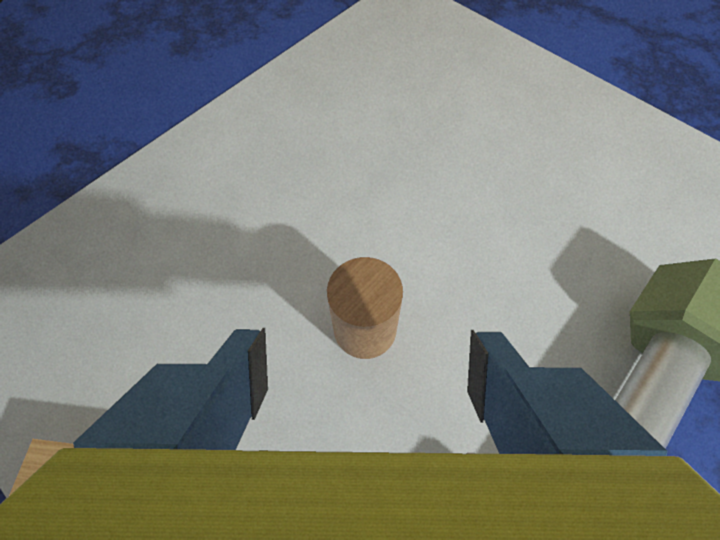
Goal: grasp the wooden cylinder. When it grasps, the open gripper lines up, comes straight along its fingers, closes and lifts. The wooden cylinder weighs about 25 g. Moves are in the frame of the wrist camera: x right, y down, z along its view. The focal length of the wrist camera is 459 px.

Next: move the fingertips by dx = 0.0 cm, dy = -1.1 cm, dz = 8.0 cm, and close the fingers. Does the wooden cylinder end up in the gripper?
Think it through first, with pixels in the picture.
Open fingertips: (300, 305) and (430, 306)
Their height above the table: 2.1 cm
Way in: clear.
The fingers overlap it by 3.4 cm from their tips.
Width at the pads: 3.2 cm
Once gripped, the pads press on it head-on.
Weight: about 25 g
Center of mass: (365, 311)
The pads can hold that.
Answer: Yes.

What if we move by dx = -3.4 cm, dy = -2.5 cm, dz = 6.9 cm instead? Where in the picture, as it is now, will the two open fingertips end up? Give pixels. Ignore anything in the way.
(224, 276) and (361, 277)

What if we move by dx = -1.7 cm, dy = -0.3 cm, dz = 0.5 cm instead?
(219, 347) and (414, 349)

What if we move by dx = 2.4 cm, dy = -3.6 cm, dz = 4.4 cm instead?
(346, 252) and (501, 253)

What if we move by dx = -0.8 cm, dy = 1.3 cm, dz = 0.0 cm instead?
(242, 401) and (443, 403)

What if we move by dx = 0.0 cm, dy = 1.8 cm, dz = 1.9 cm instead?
(277, 397) and (455, 399)

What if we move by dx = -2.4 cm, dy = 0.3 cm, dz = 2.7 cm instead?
(218, 354) and (388, 355)

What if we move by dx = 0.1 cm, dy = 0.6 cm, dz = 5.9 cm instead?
(296, 346) and (440, 347)

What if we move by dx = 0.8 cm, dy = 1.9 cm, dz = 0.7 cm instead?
(294, 412) and (486, 415)
